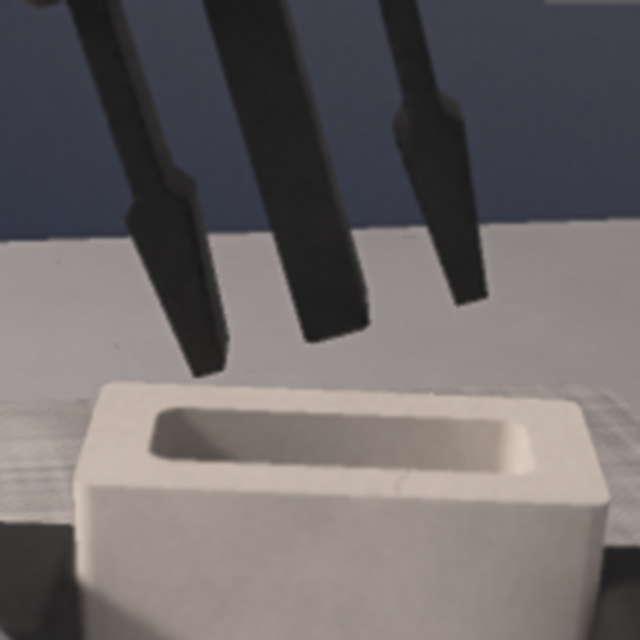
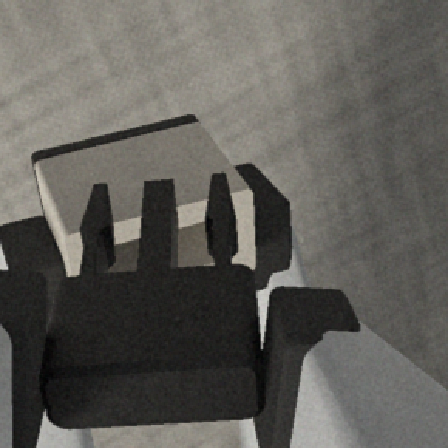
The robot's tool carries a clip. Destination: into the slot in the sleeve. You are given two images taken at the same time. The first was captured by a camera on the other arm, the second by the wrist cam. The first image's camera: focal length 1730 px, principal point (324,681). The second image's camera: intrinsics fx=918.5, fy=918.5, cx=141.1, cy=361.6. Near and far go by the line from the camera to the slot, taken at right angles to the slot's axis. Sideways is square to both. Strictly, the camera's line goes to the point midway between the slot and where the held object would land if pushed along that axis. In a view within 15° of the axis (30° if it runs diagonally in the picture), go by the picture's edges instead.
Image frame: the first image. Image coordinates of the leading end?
(338,321)
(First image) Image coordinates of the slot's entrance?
(342,439)
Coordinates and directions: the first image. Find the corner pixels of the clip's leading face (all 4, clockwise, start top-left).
(199,343), (479,265), (489,298), (192,380)
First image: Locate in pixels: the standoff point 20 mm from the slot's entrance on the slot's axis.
(358,123)
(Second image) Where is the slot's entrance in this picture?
(164,254)
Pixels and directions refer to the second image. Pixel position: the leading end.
(161,199)
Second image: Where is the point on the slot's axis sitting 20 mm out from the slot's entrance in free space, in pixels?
(202,322)
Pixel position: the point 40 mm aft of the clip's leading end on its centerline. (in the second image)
(153,366)
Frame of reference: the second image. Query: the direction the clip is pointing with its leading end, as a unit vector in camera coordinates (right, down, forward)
[0.04, -0.66, 0.75]
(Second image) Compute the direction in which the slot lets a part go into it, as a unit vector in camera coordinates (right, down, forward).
[-0.27, -0.62, 0.74]
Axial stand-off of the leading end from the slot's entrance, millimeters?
3 mm
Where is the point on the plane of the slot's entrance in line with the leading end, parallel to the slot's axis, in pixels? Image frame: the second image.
(155,189)
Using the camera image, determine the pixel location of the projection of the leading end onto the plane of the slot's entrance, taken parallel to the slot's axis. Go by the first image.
(336,368)
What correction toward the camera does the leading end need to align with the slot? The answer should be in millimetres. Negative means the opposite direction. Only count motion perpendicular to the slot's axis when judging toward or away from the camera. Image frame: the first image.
13
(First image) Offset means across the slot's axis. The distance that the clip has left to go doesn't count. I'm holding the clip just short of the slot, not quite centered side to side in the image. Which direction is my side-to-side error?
Leftward.
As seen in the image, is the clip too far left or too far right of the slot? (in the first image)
Too far left
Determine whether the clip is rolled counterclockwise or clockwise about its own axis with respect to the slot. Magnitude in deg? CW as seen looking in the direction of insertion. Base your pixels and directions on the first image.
0°
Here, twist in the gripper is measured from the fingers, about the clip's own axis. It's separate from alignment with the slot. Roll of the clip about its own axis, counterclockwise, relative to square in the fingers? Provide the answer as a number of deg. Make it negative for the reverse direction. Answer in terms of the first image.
10
